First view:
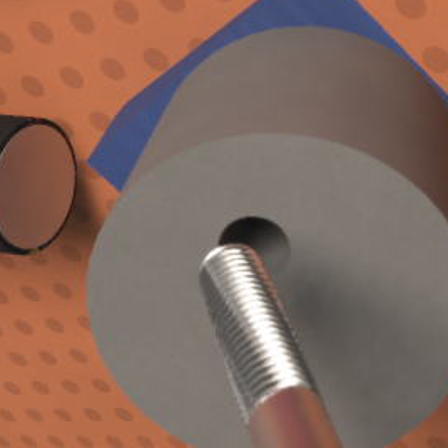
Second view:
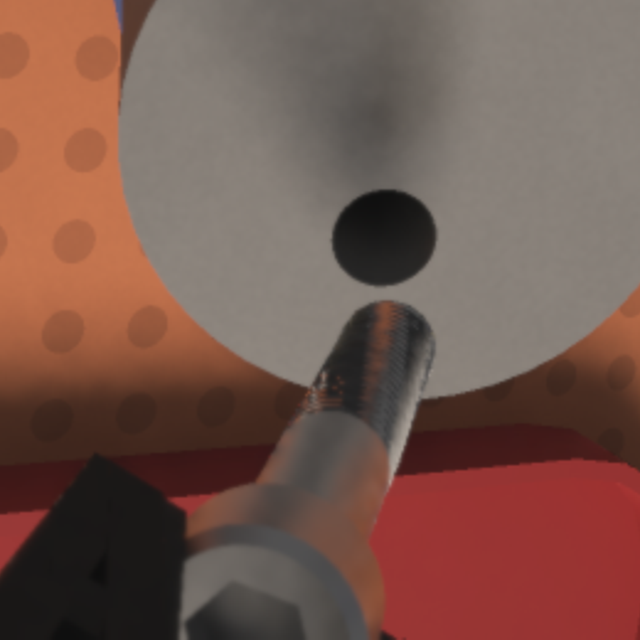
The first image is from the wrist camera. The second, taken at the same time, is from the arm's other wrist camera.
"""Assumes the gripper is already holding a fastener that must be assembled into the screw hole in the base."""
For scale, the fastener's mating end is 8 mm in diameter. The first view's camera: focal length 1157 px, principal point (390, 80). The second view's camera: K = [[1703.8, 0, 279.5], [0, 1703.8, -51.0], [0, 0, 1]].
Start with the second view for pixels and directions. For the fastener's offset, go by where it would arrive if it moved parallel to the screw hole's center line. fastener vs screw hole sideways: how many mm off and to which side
2.2 mm, left
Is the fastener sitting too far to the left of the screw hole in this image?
Yes
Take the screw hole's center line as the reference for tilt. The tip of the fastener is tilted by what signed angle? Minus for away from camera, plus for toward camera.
-16°
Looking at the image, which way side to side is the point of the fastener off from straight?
Right
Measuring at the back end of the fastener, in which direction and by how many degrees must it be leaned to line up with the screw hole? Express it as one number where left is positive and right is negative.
-12°
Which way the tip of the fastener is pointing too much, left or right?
It points too much to the right.
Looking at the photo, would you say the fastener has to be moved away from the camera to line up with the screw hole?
No
